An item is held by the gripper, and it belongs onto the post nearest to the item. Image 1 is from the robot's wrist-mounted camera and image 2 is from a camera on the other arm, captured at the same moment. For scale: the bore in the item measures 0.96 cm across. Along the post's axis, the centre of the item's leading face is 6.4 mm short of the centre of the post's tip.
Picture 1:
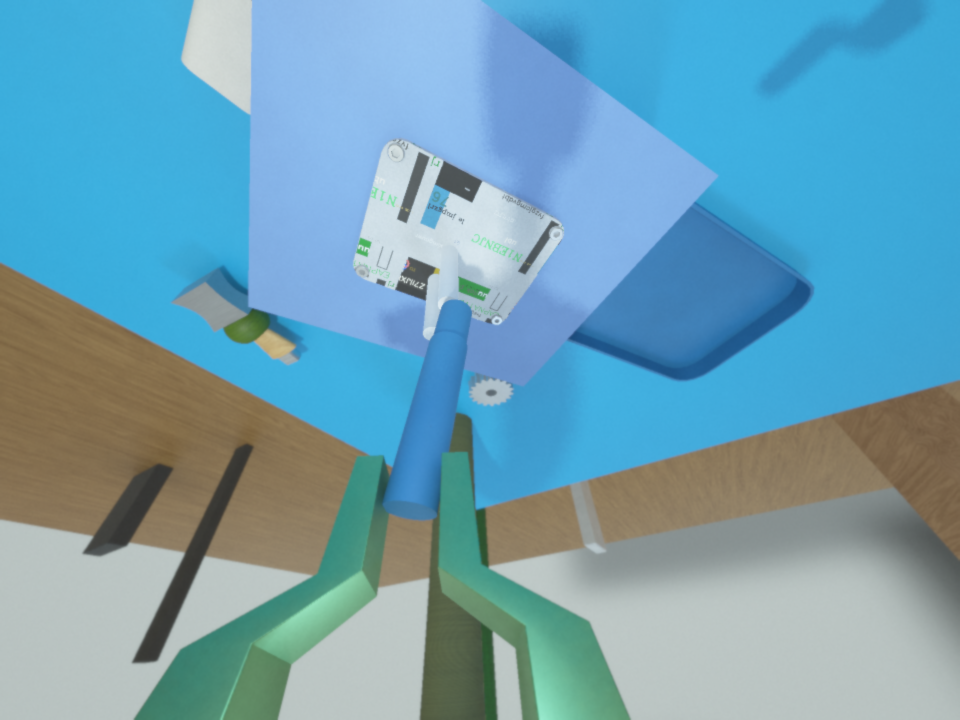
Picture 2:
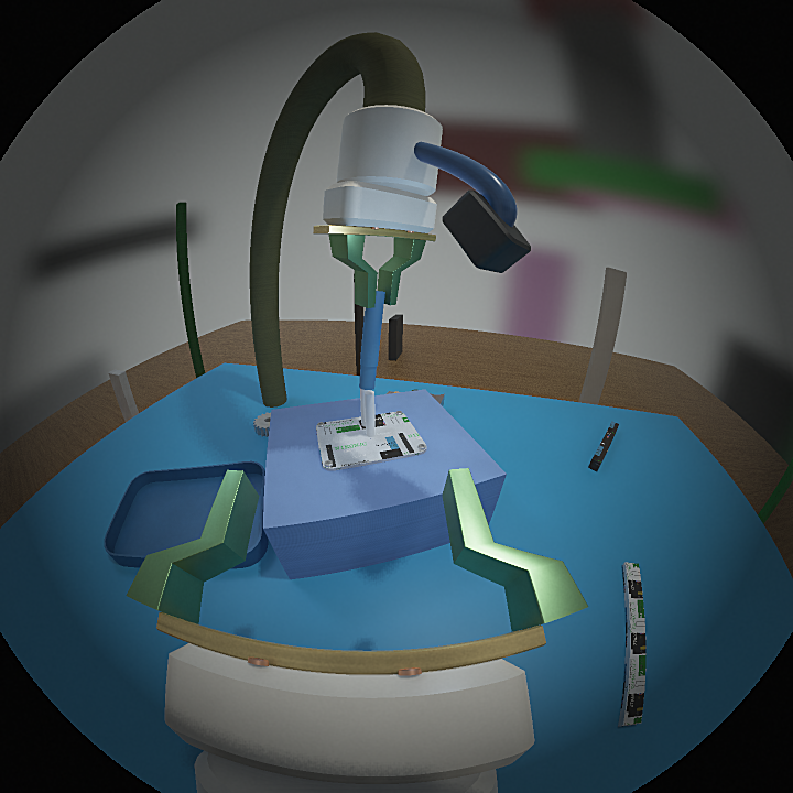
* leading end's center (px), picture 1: [456, 311]
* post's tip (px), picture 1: [448, 304]
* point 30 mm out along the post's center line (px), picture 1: [446, 355]
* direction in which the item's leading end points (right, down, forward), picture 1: [0.11, -0.74, 0.66]
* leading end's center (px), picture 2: [366, 387]
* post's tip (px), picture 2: [369, 392]
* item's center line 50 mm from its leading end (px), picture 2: [372, 328]
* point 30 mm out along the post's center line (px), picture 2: [368, 359]
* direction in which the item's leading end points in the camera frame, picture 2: [-0.11, 0.94, 0.33]
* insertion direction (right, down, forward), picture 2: [-0.02, 0.89, 0.45]
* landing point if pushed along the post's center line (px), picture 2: [367, 394]
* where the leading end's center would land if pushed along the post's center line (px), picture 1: [456, 302]
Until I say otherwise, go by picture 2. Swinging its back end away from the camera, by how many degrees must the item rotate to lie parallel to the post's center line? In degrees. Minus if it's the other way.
-6
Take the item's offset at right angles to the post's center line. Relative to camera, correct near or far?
Far
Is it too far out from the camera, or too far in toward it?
Too far in toward the camera, 3.3 mm.
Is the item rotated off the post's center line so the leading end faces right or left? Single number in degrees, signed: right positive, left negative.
-6
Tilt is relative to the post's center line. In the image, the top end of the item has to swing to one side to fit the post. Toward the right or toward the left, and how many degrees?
Toward the left, 6°
